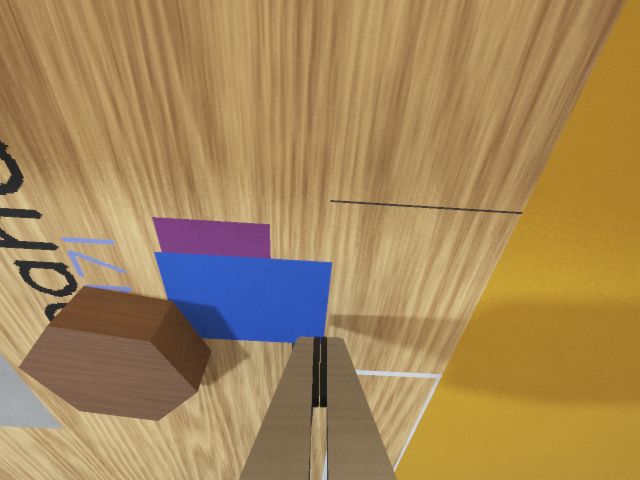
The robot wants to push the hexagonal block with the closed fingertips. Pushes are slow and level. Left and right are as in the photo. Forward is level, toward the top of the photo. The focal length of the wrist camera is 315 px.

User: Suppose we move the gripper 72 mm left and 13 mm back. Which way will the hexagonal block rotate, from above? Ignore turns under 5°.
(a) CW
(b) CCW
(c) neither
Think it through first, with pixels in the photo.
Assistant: The push goes from (320, 341) to (151, 359).
In the photo, it goes mostly left.
The center of mass is at (123, 358). Projected to the push's height, it's at (120, 364).
The push's line passes through the center of mass.
Pushing left, through the center of mass, slides it with almost no turn.
Answer: c

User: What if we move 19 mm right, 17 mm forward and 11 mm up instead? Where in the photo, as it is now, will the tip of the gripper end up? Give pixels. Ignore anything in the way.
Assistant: (375, 336)

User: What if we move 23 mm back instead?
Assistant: (320, 374)

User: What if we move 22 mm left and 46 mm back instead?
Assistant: (275, 401)
